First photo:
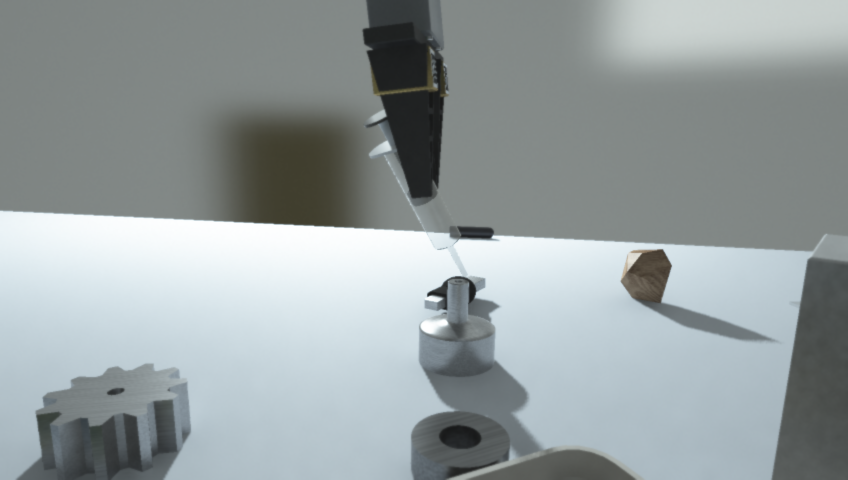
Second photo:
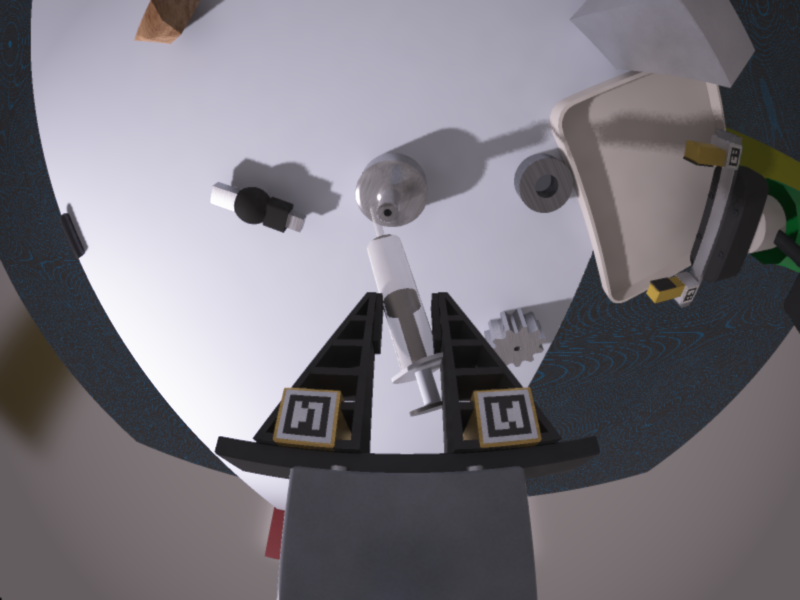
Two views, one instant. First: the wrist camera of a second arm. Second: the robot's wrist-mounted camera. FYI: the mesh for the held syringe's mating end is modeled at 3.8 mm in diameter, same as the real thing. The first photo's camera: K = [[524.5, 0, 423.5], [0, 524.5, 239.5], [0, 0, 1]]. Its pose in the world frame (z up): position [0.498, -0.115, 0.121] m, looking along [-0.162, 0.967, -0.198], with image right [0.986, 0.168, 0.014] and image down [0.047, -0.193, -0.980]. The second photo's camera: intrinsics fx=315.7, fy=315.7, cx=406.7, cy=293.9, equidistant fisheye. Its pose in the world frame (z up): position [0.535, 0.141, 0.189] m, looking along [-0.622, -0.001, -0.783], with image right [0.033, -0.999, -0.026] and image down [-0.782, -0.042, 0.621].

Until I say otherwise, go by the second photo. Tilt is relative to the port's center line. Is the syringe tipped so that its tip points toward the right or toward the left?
Its tip points toward the left.

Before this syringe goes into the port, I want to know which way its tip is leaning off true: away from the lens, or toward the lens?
Toward the lens

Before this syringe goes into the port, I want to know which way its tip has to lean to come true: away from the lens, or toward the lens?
Away from the lens
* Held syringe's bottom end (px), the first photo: (465, 275)
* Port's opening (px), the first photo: (458, 281)
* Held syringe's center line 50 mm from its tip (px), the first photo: (425, 198)
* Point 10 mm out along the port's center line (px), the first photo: (458, 263)
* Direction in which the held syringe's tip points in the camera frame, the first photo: [0.44, 0.80, 0.41]
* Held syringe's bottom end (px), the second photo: (372, 208)
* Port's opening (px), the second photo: (387, 212)
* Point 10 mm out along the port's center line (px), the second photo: (386, 221)
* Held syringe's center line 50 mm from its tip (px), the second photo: (399, 296)
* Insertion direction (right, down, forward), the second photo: [0.03, -0.62, 0.78]
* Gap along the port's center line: 2 mm
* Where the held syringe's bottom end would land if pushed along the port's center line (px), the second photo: (373, 206)
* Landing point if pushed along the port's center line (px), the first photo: (465, 278)
